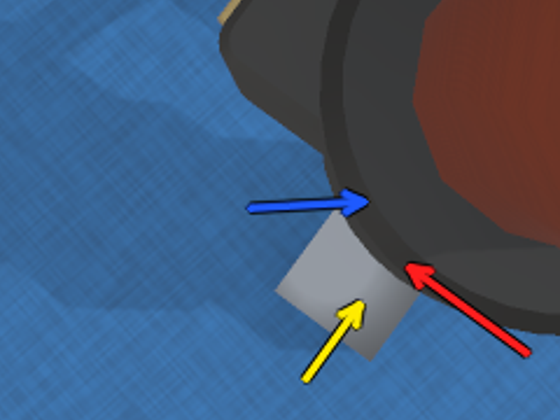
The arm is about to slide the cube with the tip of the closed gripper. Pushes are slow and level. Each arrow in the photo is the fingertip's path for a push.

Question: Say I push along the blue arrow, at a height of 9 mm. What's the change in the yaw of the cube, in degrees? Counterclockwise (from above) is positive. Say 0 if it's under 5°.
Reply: -34

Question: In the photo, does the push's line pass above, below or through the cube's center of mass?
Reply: Above it

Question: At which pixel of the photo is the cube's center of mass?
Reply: (355, 276)

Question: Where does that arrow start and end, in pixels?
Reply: From (250, 208) to (363, 201)
